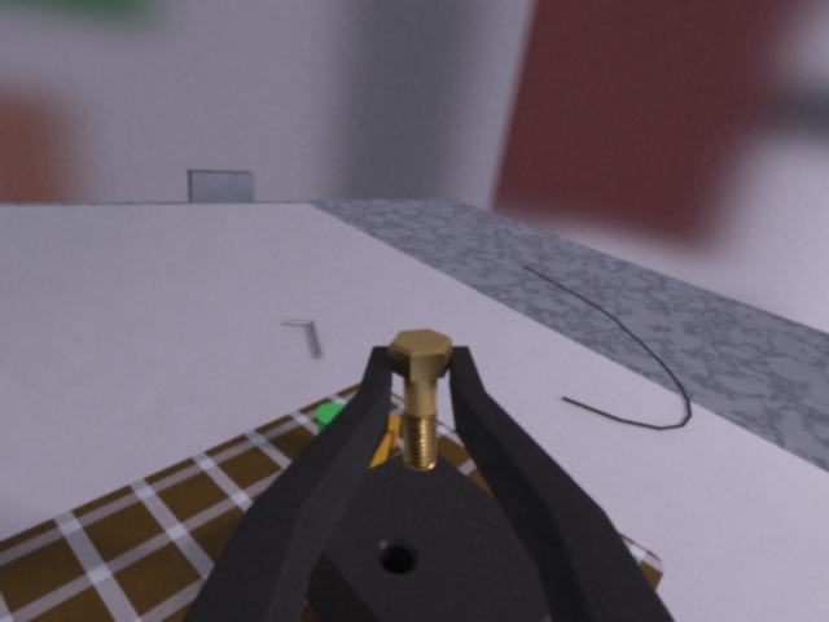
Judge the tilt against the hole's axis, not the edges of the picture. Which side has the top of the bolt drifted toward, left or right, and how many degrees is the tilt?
Left, 9°
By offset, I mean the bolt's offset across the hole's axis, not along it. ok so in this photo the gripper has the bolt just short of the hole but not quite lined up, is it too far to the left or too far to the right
too far to the right
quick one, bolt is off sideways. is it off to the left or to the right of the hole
to the right
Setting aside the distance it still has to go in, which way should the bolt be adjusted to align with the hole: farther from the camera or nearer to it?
Nearer
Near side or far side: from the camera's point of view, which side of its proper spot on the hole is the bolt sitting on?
Far side
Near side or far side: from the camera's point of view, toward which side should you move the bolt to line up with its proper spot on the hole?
Near side
